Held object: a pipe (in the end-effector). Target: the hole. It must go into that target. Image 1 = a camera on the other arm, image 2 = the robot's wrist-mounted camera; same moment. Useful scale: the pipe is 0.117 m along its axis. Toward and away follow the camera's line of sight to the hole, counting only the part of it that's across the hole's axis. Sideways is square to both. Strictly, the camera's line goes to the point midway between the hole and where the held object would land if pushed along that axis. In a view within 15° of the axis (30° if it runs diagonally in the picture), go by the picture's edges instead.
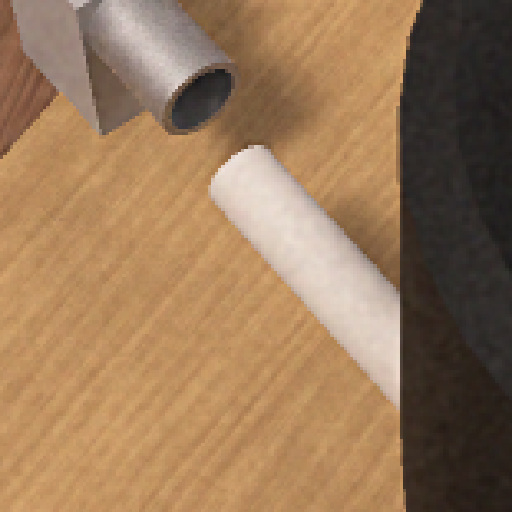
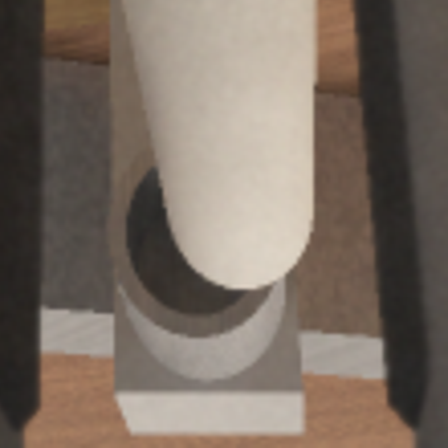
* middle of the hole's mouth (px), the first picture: (202, 99)
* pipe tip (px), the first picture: (239, 174)
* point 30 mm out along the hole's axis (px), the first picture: (337, 247)
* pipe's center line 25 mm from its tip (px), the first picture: (355, 303)
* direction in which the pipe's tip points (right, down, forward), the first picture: [-0.61, -0.67, 0.41]
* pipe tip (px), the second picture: (239, 202)
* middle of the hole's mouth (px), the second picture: (195, 231)
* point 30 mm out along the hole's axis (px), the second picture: (178, 127)
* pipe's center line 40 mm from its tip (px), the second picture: (222, 30)
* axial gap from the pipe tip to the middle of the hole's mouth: 13.5 mm
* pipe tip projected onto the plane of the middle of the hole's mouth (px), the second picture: (243, 244)
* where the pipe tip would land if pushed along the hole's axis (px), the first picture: (180, 108)

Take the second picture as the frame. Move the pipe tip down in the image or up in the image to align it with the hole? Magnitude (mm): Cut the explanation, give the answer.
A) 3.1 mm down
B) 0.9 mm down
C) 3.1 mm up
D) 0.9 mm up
D

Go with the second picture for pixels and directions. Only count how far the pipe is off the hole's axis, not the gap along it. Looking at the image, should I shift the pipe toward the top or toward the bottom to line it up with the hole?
Shift it toward the top of the image.

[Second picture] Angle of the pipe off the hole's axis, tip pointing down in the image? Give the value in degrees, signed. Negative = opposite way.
0

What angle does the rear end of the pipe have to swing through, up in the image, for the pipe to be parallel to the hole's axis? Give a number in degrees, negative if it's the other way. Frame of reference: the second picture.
0

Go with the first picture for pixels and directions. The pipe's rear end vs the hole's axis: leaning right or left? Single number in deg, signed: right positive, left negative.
0
